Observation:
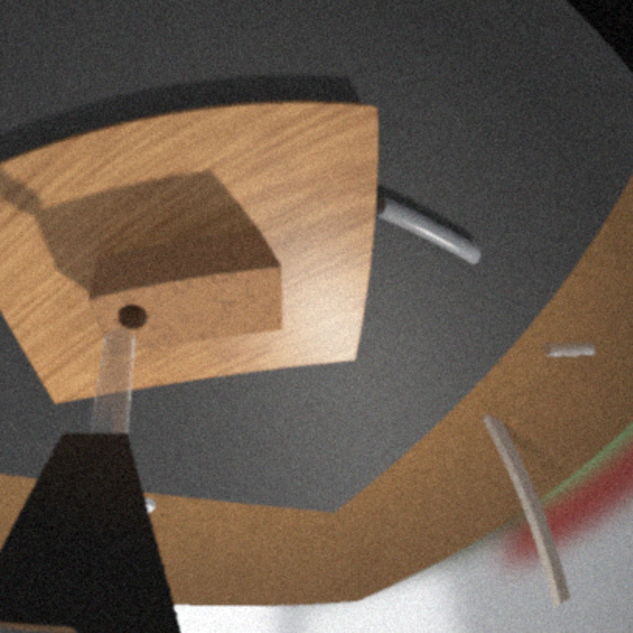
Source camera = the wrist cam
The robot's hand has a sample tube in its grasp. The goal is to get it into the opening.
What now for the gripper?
Move the sample tube 3.6 mm right and 1.0 mm to the far side. Then push it straight in.
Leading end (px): [119, 339]
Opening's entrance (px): [131, 317]
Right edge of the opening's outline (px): [146, 318]
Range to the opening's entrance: 13.7 cm
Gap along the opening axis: 14.0 mm
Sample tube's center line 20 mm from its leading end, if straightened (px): [116, 382]
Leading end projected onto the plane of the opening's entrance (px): [121, 314]
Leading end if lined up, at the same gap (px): [130, 342]
